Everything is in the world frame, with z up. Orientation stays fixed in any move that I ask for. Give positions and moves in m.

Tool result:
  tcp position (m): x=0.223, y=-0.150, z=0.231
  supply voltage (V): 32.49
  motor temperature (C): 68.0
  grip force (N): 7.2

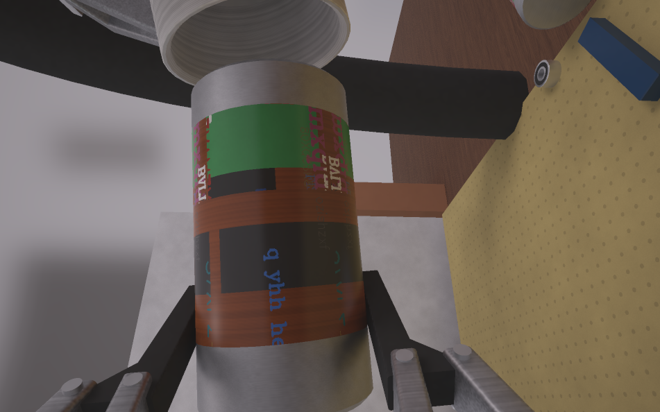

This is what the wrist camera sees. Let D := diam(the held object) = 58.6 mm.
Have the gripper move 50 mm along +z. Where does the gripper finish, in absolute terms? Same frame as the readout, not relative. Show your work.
Now at x=0.223, y=-0.150, z=0.231
Move by x=0.000, y=0.000, z=0.050
x: 0.223 + 0.000 = 0.223
y: -0.150 + 0.000 = -0.150
z: 0.231 + 0.050 = 0.281
Answer: x=0.223, y=-0.150, z=0.281
